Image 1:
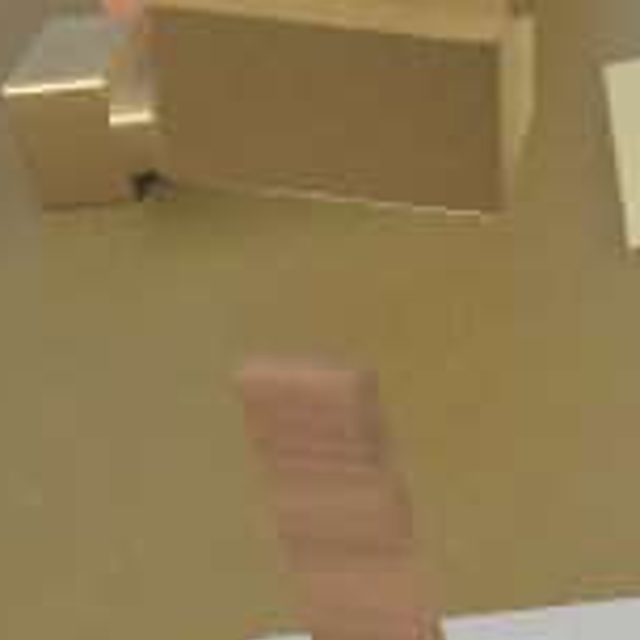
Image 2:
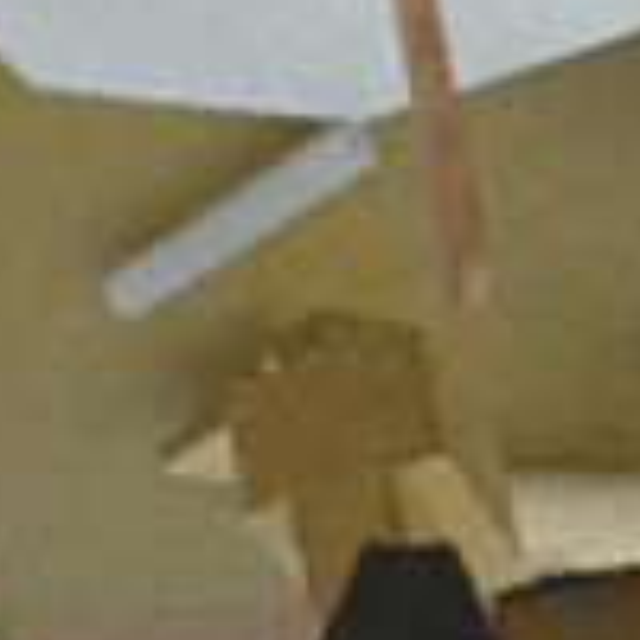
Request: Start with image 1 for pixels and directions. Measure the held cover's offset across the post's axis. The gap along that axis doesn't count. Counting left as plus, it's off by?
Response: -6 mm
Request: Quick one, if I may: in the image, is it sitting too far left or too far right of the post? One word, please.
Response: right
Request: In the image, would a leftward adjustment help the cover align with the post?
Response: Yes
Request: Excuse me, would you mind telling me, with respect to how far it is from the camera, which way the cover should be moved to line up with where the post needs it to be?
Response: Nearer the camera
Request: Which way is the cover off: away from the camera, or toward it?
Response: away
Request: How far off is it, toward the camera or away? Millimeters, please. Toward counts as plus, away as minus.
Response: -7 mm
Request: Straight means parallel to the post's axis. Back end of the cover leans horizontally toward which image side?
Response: Right
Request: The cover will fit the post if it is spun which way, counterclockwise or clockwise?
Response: clockwise
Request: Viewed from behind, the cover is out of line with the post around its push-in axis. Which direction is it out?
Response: Counterclockwise
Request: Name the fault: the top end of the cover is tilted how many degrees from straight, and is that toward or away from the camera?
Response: 8 degrees toward the camera
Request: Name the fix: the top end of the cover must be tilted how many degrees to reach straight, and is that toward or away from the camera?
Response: 8 degrees away from the camera
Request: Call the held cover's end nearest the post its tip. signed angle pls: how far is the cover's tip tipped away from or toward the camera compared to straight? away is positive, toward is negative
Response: +8°
